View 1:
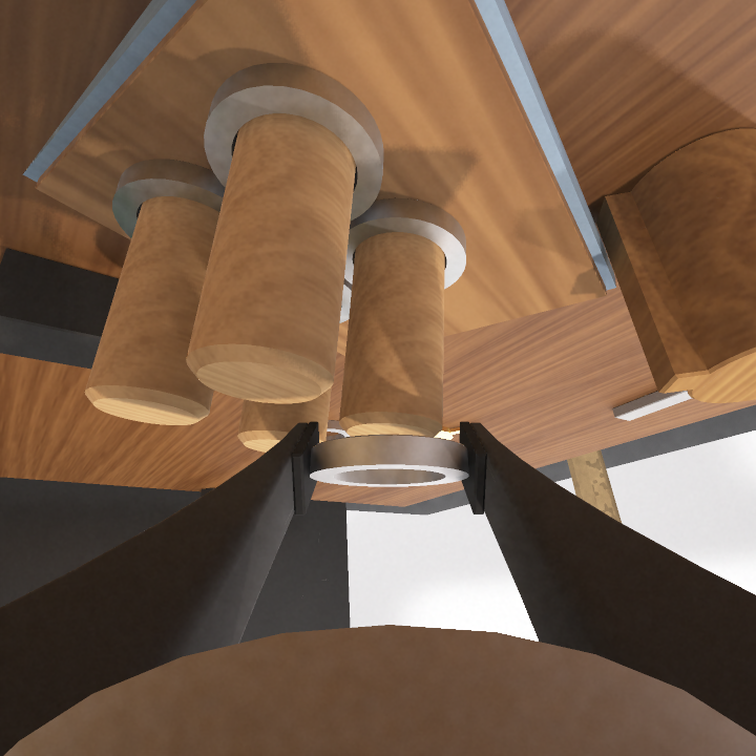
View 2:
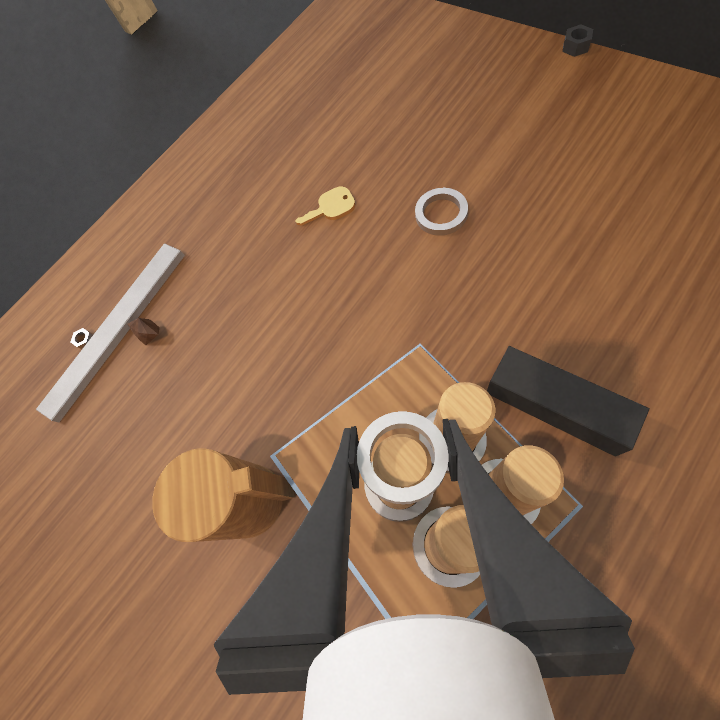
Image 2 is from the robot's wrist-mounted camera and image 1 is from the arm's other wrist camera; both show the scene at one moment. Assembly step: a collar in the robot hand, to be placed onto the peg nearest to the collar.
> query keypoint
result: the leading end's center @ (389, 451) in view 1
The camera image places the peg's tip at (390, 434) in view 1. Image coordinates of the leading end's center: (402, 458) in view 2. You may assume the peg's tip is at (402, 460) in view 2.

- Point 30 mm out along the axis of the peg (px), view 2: (404, 440)
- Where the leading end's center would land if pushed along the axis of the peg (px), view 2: (402, 460)
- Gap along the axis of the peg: 4.1 mm
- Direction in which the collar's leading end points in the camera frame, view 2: [0.08, 0.45, 0.89]
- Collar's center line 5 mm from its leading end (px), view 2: (402, 455)
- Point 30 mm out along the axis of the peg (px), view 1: (383, 569)

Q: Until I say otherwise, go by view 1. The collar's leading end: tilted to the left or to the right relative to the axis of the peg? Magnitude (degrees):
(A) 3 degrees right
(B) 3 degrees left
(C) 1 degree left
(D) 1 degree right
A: B
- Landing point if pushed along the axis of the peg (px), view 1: (390, 434)
